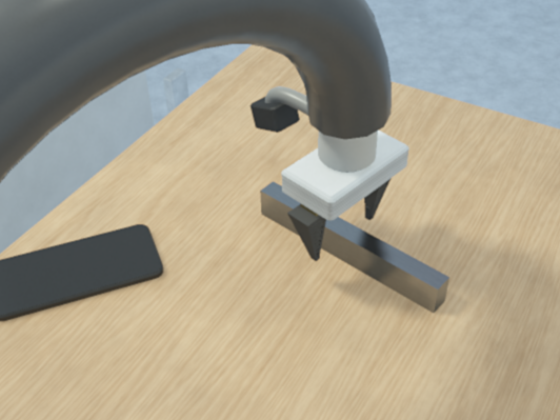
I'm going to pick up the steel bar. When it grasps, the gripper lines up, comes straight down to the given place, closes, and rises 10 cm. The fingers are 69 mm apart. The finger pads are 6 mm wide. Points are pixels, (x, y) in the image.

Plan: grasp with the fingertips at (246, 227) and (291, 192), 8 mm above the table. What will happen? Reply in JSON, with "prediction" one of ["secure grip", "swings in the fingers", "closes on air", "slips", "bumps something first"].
{"prediction": "swings in the fingers"}
